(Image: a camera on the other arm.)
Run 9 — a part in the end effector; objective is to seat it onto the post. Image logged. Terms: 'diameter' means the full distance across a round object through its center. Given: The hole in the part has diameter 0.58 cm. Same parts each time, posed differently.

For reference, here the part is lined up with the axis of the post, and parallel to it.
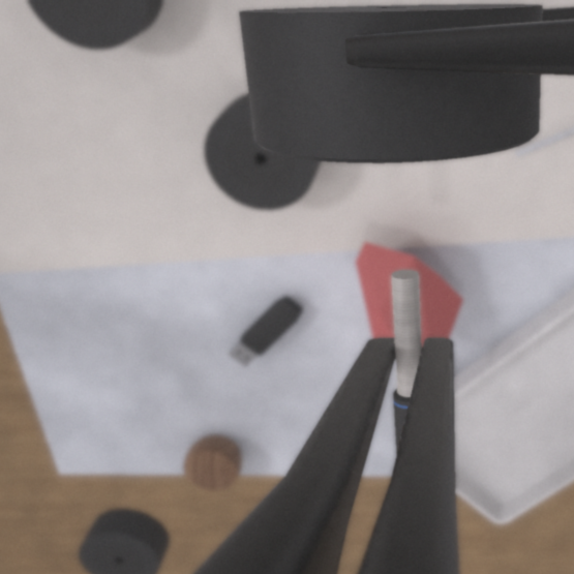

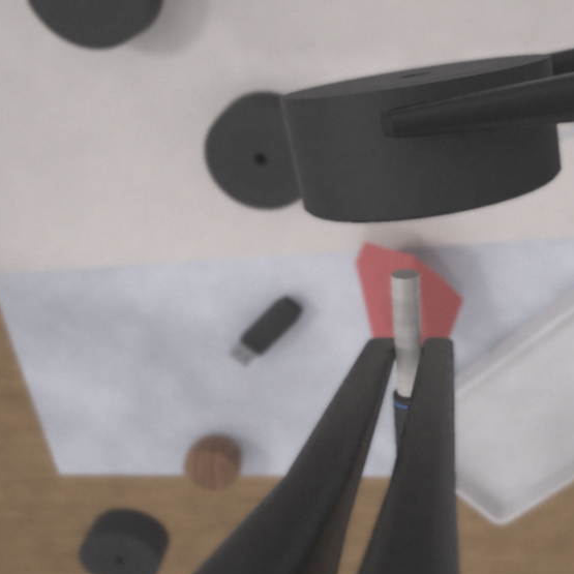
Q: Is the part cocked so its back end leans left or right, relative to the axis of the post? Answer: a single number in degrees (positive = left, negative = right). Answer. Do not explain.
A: 7
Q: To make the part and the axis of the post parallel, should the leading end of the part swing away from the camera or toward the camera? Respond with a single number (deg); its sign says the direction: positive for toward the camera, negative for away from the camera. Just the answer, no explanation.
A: -2
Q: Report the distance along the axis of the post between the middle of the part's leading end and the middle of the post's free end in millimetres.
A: 15 mm

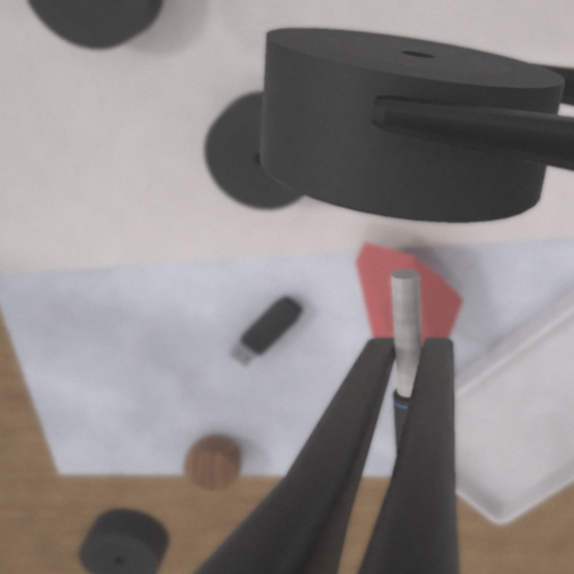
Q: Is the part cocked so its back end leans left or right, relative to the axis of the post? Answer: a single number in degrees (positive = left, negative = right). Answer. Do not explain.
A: -10
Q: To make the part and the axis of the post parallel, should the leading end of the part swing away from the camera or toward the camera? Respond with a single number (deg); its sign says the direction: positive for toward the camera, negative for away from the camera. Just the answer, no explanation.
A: 3
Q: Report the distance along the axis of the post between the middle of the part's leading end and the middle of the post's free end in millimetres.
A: 19 mm

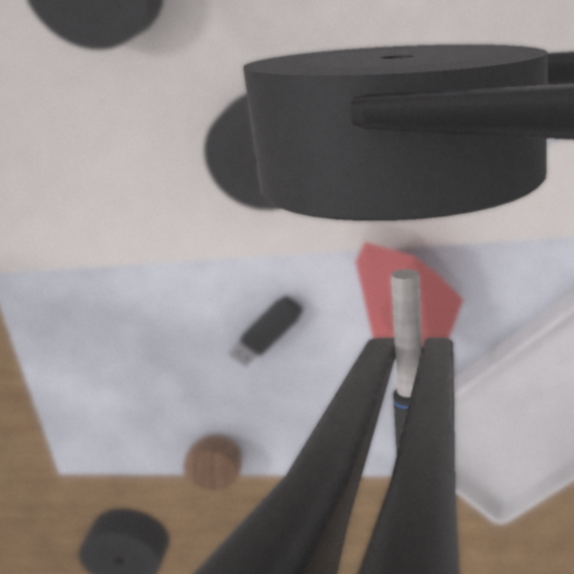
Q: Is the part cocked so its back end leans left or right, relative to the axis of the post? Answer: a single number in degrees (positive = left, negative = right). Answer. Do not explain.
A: 1
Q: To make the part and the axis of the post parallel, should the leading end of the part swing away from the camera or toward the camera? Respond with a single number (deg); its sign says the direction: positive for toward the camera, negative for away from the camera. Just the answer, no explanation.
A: 0
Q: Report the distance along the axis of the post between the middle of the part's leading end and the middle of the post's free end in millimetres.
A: 19 mm

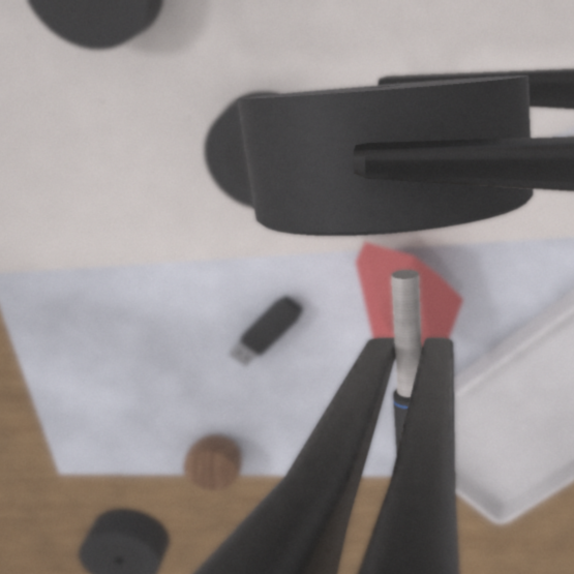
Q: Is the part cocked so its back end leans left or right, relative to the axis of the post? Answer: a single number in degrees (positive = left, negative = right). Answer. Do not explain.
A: 3
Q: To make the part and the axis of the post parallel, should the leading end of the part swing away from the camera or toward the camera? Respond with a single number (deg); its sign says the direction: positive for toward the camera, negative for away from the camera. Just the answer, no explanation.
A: -5
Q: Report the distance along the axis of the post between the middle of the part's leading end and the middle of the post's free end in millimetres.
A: 14 mm

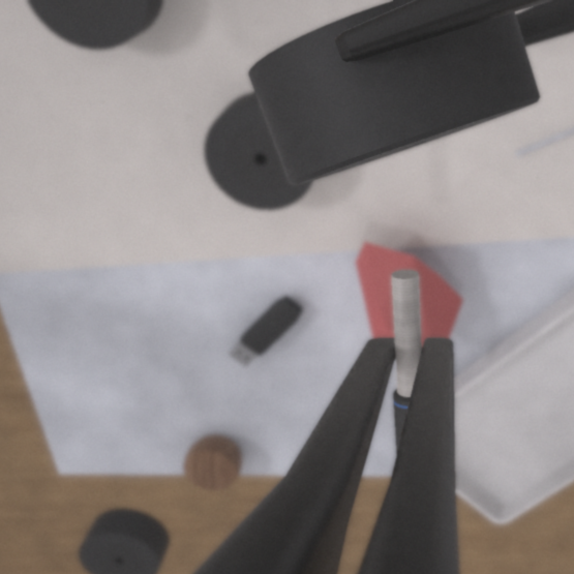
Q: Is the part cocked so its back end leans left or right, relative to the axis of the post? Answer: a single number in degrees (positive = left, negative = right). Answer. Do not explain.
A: 17
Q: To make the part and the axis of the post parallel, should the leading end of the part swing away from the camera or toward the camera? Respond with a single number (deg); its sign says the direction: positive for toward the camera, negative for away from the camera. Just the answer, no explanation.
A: -12
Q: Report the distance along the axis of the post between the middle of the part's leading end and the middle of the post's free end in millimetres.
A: 23 mm
